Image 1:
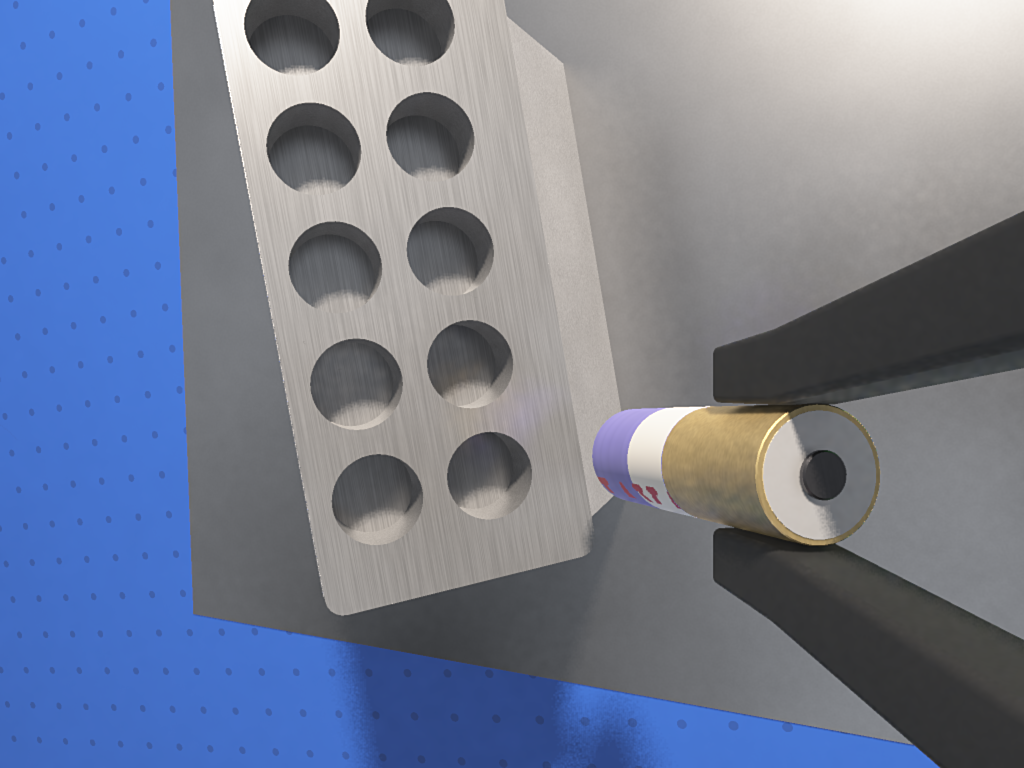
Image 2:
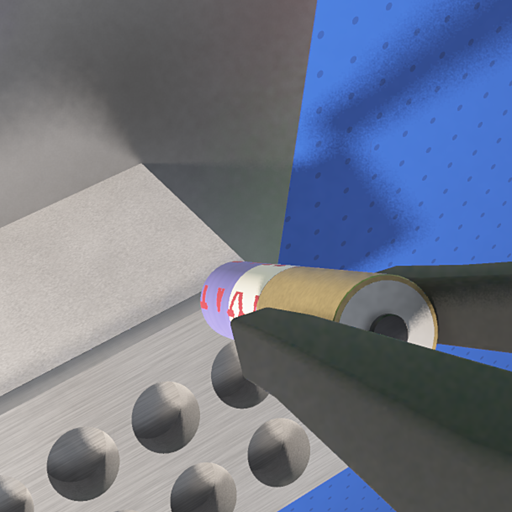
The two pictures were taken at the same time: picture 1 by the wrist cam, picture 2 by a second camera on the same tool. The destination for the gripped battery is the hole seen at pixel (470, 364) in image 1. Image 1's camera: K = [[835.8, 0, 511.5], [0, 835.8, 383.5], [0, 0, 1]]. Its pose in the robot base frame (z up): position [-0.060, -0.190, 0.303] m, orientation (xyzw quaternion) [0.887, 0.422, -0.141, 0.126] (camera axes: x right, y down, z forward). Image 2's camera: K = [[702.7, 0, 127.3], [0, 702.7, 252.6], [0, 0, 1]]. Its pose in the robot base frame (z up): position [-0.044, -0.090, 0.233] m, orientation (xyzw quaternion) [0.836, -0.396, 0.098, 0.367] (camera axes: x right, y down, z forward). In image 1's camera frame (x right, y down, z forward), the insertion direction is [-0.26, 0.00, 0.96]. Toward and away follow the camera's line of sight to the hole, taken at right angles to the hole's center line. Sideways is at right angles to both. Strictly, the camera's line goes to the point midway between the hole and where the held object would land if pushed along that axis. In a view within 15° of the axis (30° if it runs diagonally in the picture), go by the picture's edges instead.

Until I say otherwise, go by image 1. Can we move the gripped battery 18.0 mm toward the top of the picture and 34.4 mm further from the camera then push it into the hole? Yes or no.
No. That move goes the wrong way. Swing the gripped battery's rear end 2.3 deg toward the bottom of the picture, pivoting on its leading end. Shift the gripped battery 18.0 mm toward the top of the picture and 34.4 mm nearer to the camera. Then slide it straight in.
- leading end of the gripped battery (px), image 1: [635, 455]
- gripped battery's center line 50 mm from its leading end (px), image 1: [749, 467]
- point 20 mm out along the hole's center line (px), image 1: [489, 362]
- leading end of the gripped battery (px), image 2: [236, 299]
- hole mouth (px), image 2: [166, 417]
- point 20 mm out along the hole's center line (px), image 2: [188, 433]
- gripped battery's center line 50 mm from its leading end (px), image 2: [329, 320]
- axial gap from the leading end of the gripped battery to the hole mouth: 25.9 mm
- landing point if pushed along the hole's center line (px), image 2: [202, 294]
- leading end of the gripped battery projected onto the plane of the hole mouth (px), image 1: [594, 446]
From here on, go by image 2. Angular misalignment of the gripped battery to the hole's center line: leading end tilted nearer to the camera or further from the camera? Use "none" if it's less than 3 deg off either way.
none
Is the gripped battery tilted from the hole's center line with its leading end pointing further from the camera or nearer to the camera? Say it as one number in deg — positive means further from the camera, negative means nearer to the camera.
+1.2
